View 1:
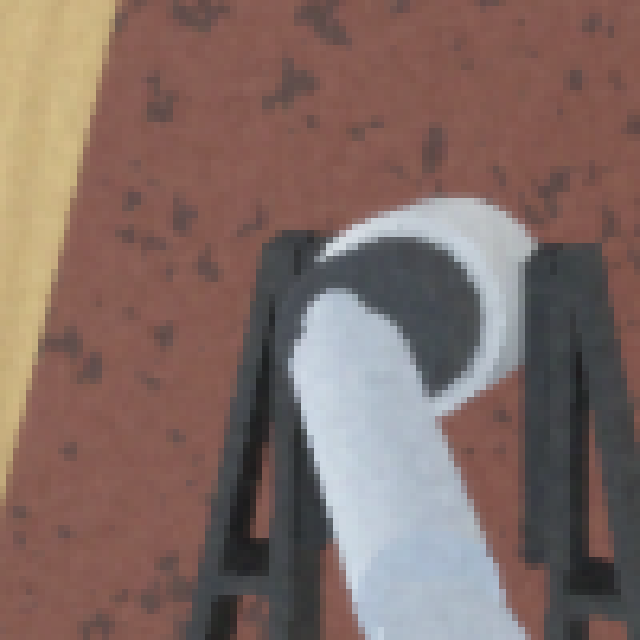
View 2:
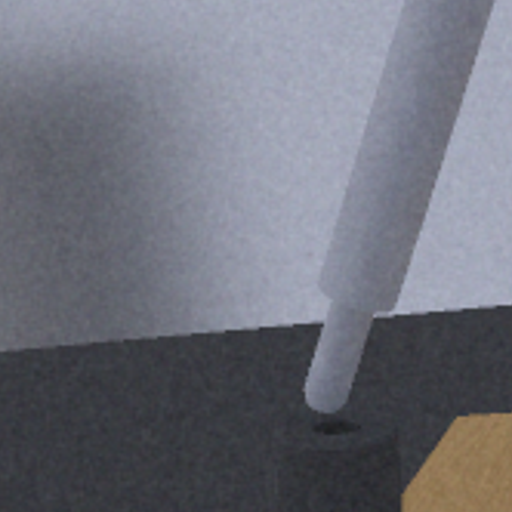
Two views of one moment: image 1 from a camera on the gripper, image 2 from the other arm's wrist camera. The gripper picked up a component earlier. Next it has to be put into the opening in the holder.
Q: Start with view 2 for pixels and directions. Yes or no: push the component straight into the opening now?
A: No. Swing the component's tail end 18° left and 11° away from the camera, pivoting on its tip. Move the component 1.3 mm right and 1.8 mm towards the camera. Then guide it straight in.

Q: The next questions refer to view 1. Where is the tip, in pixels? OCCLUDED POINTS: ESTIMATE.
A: (334, 316)

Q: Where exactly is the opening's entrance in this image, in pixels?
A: (359, 338)

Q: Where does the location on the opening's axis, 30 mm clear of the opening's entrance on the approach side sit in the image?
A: (251, 390)

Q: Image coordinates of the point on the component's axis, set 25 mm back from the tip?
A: (369, 420)

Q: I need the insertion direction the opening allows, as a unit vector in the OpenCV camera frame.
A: [0.18, 0.03, 0.98]

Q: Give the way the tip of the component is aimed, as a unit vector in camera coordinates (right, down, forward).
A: [-0.14, -0.14, 0.98]

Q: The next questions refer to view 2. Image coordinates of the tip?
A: (322, 405)

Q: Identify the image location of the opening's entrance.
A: (336, 427)

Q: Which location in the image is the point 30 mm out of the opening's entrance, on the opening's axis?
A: (324, 127)

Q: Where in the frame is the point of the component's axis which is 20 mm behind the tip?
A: (378, 224)

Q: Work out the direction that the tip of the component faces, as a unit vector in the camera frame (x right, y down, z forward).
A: [-0.29, 0.91, 0.31]

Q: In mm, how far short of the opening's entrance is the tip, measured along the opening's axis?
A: 1.9 mm

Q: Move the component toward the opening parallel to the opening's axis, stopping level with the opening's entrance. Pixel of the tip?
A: (322, 423)

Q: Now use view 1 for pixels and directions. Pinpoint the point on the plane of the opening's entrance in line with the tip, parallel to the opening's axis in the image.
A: (340, 313)

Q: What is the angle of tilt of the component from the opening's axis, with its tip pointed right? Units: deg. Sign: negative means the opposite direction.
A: -18

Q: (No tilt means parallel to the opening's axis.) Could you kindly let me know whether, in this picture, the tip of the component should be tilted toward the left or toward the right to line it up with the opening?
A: The tip should be tilted toward the right.
